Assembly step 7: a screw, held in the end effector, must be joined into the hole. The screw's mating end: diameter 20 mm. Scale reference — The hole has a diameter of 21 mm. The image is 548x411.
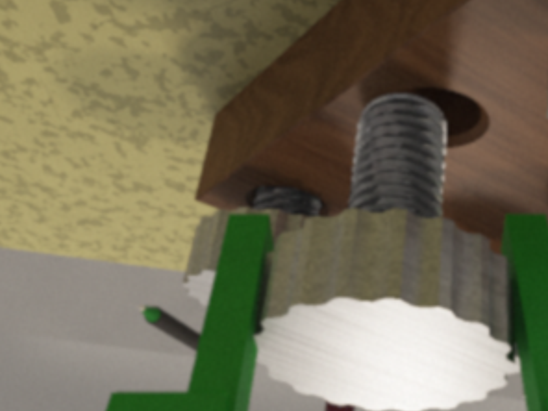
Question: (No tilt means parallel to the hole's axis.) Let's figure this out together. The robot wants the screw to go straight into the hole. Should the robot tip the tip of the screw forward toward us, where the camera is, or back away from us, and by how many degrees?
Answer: Forward toward us, 10 degrees.

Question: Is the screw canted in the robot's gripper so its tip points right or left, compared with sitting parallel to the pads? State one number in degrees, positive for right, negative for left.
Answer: 4

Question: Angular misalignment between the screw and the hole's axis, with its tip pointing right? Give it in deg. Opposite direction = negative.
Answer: -2
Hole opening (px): (434, 119)
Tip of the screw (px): (402, 121)
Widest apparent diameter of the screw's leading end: 80 px
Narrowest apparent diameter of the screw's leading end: 55 px
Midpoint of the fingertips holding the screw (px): (387, 228)
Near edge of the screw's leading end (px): (405, 92)
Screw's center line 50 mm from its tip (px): (385, 319)
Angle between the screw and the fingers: 15 degrees
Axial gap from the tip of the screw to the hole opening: 1.8 mm
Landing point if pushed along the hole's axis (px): (403, 114)
